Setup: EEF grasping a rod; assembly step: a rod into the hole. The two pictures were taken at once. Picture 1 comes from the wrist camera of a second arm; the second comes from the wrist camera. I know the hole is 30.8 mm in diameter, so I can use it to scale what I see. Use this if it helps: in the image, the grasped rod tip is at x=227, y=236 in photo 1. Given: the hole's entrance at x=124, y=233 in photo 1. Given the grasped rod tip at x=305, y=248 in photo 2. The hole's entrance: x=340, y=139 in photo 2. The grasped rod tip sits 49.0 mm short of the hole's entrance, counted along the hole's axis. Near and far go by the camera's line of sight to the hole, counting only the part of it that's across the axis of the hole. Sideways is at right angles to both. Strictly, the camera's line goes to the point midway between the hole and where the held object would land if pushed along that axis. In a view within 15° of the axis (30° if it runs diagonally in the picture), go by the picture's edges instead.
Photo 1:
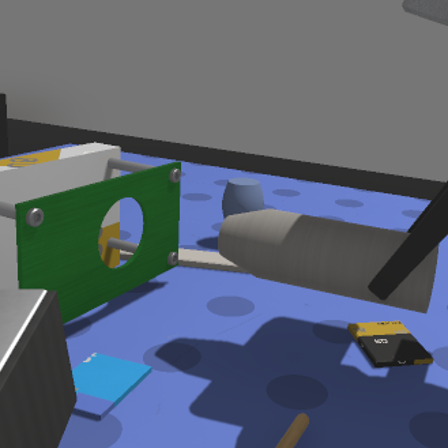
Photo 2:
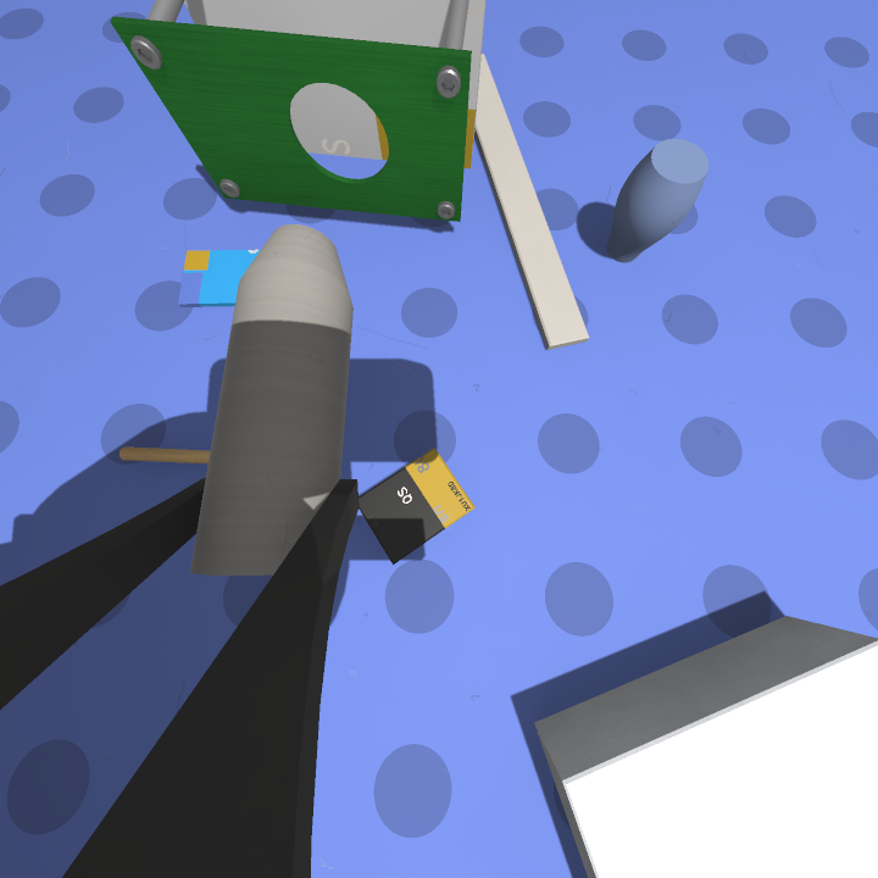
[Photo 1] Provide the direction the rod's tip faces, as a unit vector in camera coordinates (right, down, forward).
[-0.94, -0.15, 0.32]
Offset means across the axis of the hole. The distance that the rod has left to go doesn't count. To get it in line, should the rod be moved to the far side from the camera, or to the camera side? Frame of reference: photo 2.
To the far side from the camera, 8.5 mm.
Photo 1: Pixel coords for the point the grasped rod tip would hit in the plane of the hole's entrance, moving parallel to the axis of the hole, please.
x=127, y=212
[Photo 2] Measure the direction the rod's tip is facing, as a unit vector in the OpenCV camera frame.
[0.00, -0.97, 0.25]
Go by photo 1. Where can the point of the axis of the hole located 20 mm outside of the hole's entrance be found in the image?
x=162, y=242
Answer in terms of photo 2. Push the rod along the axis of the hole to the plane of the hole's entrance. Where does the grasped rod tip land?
x=338, y=110
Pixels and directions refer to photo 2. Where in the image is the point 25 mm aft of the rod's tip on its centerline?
x=295, y=334
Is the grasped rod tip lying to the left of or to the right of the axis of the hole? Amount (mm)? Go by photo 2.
2.3 mm left
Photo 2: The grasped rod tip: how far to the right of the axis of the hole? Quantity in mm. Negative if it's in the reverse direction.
-2.3
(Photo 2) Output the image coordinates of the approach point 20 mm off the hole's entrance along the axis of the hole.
x=328, y=189
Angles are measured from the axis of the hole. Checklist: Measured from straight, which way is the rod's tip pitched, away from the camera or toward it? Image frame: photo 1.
The tip is pitched 5° toward the camera.
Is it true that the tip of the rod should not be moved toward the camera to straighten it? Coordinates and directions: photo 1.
Yes
